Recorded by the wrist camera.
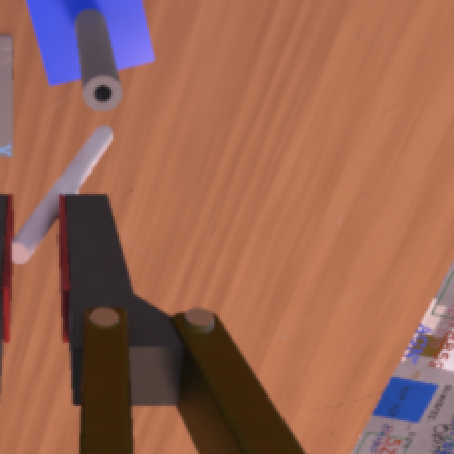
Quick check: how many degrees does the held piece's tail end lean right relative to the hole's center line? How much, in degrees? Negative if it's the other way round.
-21
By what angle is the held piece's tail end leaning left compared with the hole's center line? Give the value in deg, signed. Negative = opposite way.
21
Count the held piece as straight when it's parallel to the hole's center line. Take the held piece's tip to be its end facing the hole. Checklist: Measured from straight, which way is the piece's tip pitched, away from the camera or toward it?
The tip is pitched 4° away from the camera.
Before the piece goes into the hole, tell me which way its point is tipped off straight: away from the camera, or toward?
Away
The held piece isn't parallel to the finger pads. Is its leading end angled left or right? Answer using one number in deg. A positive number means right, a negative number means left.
22
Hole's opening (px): [102, 93]
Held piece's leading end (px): [106, 130]
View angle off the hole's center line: 24°
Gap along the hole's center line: 20.4 mm
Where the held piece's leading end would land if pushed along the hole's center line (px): [101, 97]
